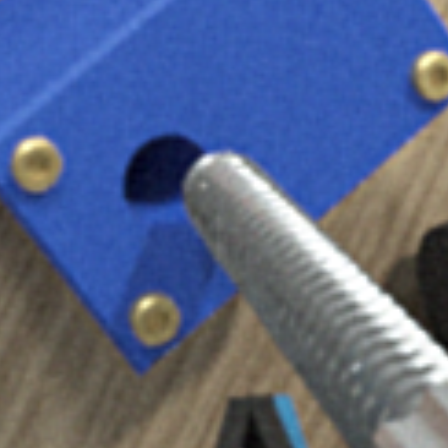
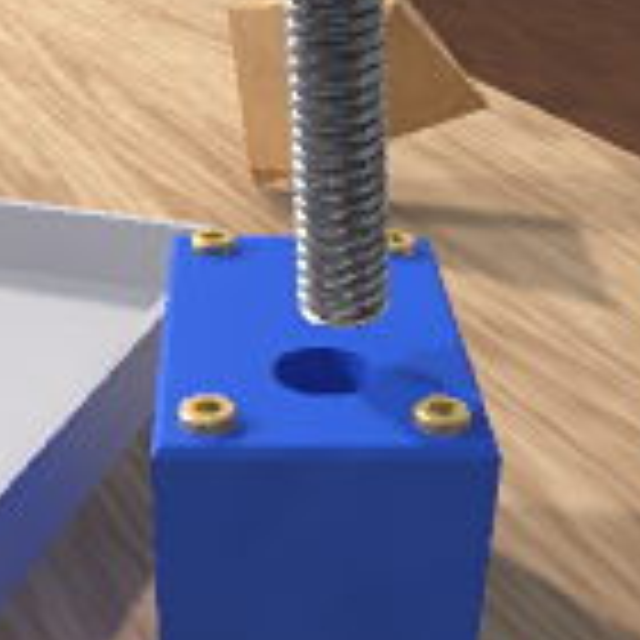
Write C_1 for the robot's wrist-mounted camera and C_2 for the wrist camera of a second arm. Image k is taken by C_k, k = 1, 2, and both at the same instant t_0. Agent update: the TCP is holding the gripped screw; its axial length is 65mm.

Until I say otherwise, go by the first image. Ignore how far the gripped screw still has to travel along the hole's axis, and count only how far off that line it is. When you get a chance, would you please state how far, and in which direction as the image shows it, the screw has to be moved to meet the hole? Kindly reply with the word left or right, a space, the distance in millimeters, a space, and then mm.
left 4.3 mm
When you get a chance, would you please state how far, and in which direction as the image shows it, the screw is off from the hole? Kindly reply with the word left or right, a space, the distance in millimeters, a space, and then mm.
right 4.3 mm
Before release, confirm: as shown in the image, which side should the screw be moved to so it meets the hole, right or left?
Left
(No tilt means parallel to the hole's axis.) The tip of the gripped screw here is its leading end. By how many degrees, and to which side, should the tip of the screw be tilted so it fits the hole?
8° to the left
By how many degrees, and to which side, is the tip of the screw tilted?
8° to the right
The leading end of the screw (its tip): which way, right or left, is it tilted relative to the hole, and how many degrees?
Right, 8°
